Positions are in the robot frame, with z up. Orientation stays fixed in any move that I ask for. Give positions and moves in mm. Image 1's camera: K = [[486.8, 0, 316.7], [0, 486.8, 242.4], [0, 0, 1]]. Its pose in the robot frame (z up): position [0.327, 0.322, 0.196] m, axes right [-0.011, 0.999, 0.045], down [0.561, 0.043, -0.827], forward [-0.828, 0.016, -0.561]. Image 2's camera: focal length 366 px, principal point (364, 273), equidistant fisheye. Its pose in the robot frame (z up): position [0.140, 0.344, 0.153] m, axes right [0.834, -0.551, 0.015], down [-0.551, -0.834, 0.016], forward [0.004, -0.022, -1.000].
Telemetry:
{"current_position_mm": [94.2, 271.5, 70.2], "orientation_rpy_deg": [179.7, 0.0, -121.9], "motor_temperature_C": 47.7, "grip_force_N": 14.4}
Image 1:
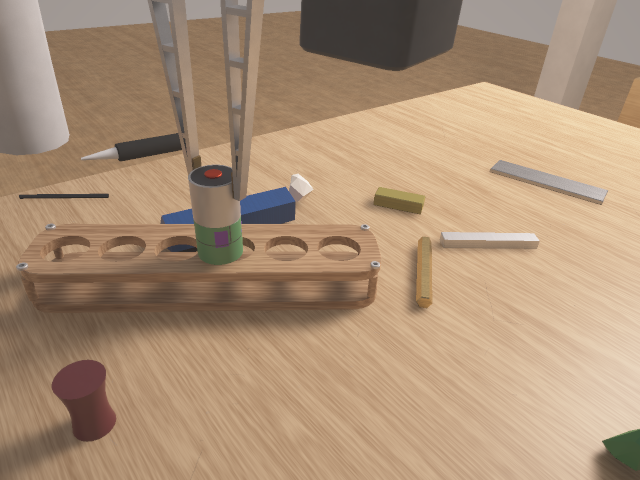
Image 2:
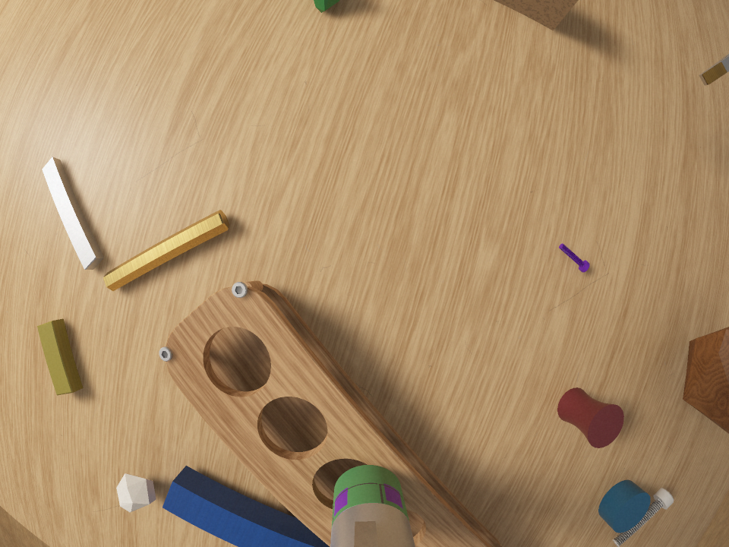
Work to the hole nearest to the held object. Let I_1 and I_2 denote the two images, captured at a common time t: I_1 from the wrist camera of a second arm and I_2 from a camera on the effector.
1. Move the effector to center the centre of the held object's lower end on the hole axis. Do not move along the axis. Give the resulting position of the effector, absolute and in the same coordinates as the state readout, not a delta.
[88.2, 277.4, 70.2]
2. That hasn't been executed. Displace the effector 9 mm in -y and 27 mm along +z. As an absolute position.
[94.2, 262.5, 97.2]
